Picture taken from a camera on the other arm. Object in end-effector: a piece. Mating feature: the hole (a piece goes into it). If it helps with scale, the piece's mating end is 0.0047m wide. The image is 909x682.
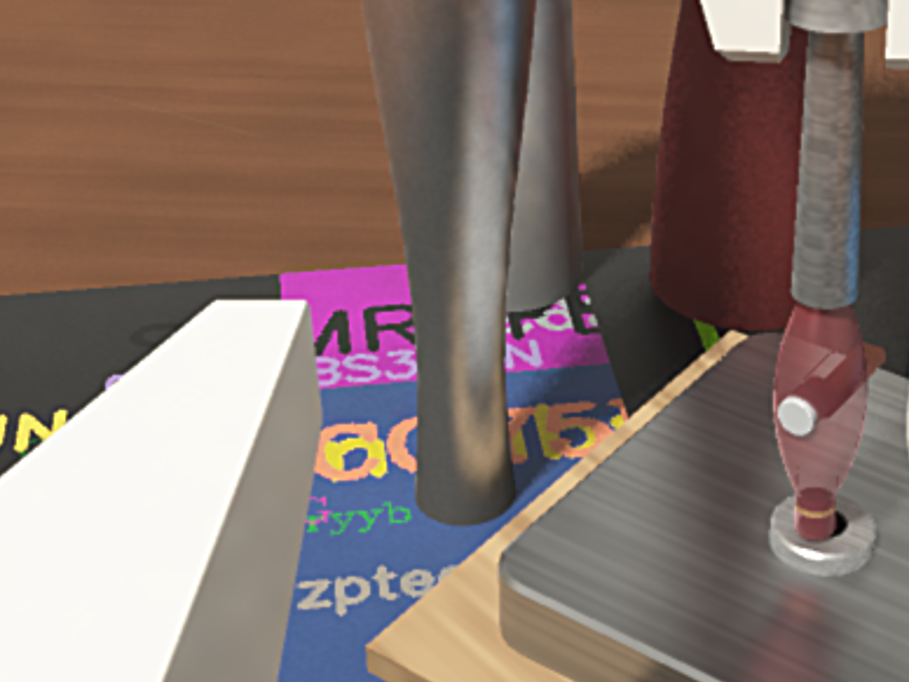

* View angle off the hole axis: 51°
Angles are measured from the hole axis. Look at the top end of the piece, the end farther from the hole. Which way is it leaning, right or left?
Left
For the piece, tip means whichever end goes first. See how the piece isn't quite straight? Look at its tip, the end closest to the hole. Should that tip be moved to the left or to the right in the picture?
Left
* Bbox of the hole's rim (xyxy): [801, 508, 845, 536]
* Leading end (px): (814, 528)
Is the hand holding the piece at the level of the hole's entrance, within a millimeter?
Yes
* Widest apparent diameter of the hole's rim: 45 px
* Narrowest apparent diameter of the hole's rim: 28 px
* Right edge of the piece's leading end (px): (834, 529)
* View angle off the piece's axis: 51°
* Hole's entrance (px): (823, 522)
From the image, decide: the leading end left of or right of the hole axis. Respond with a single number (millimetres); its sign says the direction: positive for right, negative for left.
-1
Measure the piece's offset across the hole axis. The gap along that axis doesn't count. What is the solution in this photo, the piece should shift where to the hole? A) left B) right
B
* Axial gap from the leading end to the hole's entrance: 1 mm
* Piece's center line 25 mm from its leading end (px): (822, 344)
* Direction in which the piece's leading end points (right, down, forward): [0.02, 0.85, 0.52]
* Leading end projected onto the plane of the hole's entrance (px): (813, 531)
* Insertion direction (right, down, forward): [-0.03, 0.84, 0.54]
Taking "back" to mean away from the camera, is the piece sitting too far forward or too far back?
too far forward
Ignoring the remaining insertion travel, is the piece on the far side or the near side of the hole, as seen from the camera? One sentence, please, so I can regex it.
It is on the near side.
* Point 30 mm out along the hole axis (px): (847, 303)
